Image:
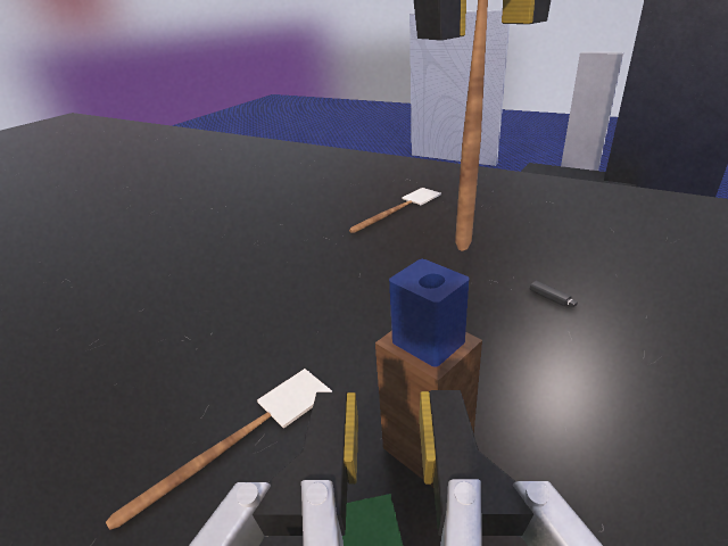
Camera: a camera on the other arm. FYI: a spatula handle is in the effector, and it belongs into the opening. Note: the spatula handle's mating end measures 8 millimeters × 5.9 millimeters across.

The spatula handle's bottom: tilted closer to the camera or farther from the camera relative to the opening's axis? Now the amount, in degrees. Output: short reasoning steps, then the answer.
If it were straight, the spatula handle would be seen about 60° from end-on
It's seen about 62° from end-on
Its tail end leans 62 - 60 = 2° farther from the camera, so its bottom points closer to the camera
Final answer: 2 deg closer
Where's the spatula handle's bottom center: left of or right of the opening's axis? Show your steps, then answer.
Bottom at (462, 248), opening at (431, 280)
Gap along the axis ≈ 6.0 mm
Pushed straight in, it lands at (462, 259)
Its miss has a component of 29.6 px right
Scale that way ≈ 2.24 px/mm
Offset = 29.6 / 2.24 = 13.2 mm
Final answer: right
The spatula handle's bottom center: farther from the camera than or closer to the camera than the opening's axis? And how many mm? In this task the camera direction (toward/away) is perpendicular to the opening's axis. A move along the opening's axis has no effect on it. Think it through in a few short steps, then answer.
Bottom at (462, 248), opening at (431, 280)
Gap along the axis ≈ 6.0 mm
Pushed straight in, it lands at (462, 259)
Its miss has a component of 22.2 px farther from the camera
Scale that way ≈ 1.18 px/mm
Offset = 22.2 / 1.18 = 18.8 mm
Final answer: 18.8 mm farther
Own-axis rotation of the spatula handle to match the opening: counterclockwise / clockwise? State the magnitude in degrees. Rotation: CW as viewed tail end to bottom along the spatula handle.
13 deg counterclockwise
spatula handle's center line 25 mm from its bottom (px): (467, 197)
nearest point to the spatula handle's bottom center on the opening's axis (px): (432, 269)
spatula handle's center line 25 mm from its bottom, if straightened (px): (465, 198)
